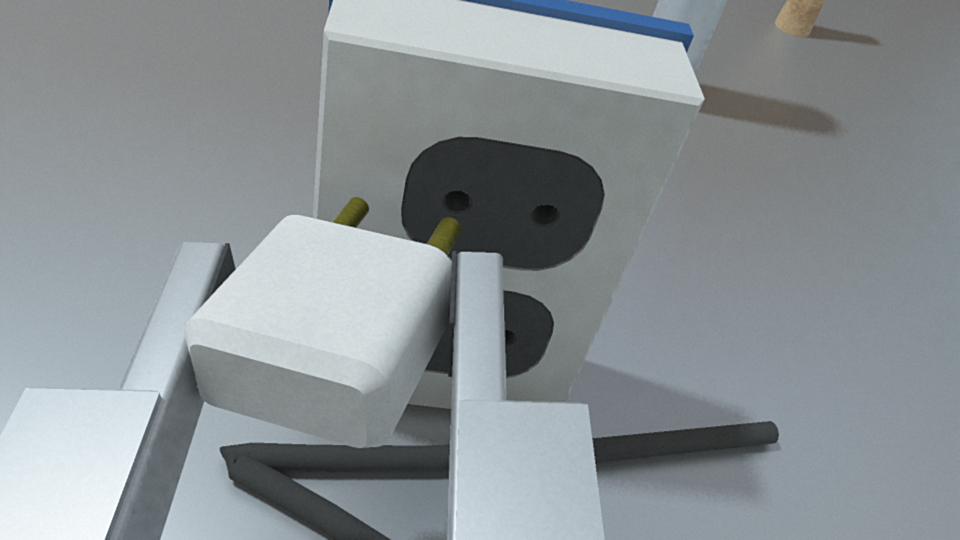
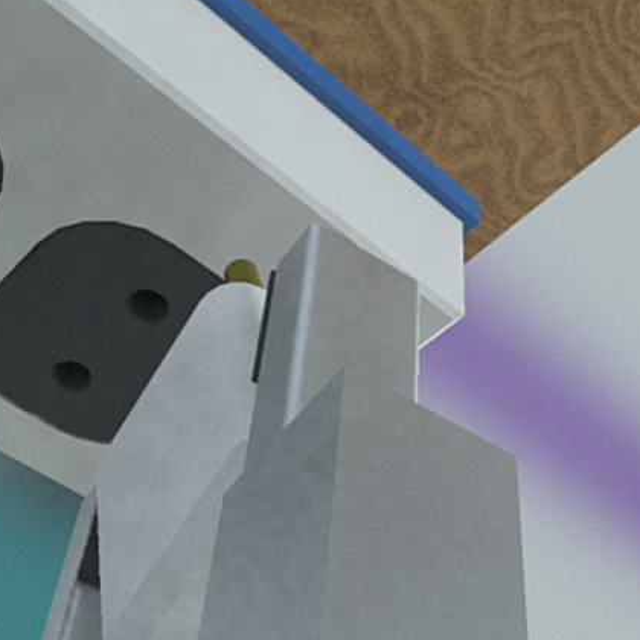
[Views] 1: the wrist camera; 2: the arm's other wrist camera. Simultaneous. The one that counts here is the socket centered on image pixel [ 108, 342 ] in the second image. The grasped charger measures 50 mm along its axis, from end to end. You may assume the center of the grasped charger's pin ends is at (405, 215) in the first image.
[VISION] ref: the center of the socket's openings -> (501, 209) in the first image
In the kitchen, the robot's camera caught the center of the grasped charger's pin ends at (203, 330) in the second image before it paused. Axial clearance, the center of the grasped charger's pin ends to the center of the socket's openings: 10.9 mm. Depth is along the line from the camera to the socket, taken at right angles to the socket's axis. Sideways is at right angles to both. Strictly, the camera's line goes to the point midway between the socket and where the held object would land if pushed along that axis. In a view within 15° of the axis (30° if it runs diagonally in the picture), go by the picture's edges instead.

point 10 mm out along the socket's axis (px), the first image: (502, 240)
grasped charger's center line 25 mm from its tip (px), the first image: (351, 291)
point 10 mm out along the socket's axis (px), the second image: (93, 390)
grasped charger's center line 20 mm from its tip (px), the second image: (220, 415)
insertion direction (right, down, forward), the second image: [0.00, -0.70, 0.72]
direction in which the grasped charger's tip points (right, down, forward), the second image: [-0.26, -0.54, 0.80]
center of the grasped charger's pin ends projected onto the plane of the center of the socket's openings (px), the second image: (215, 278)
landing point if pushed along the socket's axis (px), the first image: (408, 181)
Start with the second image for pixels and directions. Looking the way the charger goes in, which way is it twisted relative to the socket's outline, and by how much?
Counterclockwise, 8°
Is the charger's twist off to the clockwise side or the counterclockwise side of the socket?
counterclockwise
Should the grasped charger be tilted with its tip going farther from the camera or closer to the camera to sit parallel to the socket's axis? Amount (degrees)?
15 degrees closer
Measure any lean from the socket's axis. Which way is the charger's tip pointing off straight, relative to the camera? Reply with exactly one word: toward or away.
away
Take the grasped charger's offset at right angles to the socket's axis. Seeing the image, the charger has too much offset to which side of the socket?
The right
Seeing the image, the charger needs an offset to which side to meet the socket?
The left
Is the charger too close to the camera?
Yes.
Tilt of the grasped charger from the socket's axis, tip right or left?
left
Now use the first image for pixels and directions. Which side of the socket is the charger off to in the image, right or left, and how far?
Left, 19.5 mm
